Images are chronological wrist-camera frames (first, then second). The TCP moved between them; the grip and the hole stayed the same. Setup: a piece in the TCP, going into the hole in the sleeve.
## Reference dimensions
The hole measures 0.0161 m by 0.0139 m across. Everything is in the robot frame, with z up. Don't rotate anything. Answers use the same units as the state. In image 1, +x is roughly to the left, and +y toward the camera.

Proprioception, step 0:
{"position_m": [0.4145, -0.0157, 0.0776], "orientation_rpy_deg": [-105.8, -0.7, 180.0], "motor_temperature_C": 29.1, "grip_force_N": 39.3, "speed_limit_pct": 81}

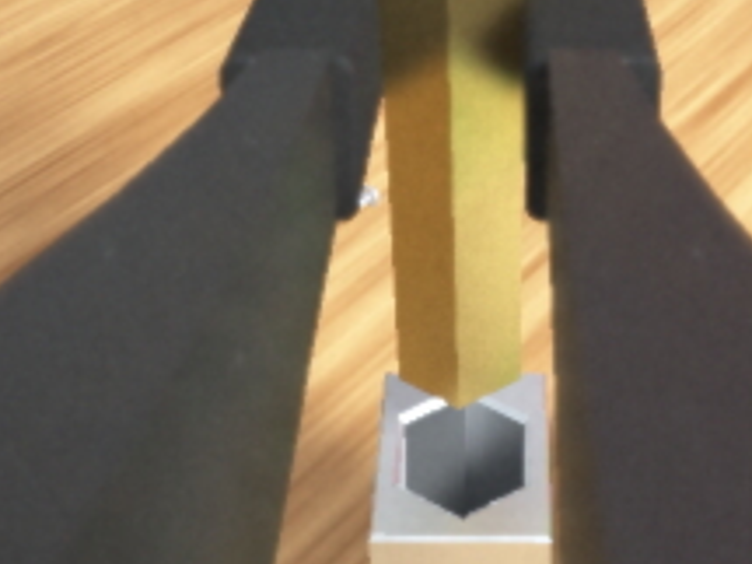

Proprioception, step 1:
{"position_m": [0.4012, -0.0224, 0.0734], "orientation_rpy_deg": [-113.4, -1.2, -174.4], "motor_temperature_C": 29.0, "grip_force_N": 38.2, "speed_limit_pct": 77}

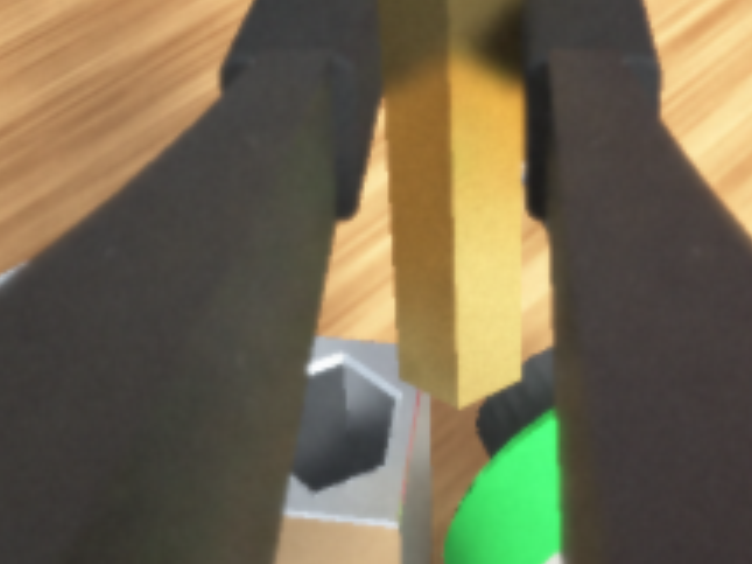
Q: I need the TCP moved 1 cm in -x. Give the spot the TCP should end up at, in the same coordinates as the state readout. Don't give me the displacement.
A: [0.3912, -0.0224, 0.0734]

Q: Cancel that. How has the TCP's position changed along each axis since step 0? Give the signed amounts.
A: [-0.0133, -0.0067, -0.0042]
